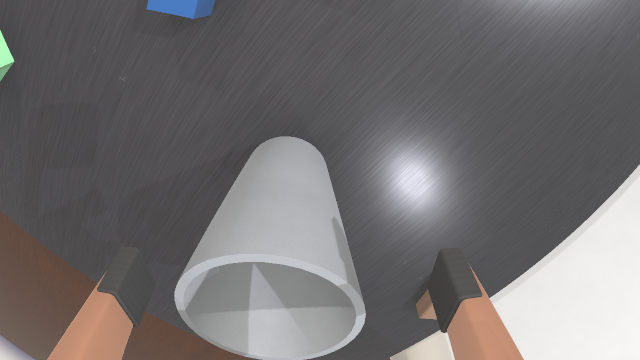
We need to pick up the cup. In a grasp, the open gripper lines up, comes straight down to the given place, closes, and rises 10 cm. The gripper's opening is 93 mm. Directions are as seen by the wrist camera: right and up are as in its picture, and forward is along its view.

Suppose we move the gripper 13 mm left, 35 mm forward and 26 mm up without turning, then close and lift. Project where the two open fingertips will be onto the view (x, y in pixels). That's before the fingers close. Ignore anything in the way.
(159, 186) and (375, 185)

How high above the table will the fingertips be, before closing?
63 mm

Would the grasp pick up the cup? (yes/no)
no

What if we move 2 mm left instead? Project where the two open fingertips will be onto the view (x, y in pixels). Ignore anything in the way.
(142, 266) and (425, 269)

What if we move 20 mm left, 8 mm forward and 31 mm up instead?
(112, 173) and (369, 170)

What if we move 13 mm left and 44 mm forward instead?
(171, 241) and (372, 243)

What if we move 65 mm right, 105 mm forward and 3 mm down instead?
(331, 230) and (468, 225)
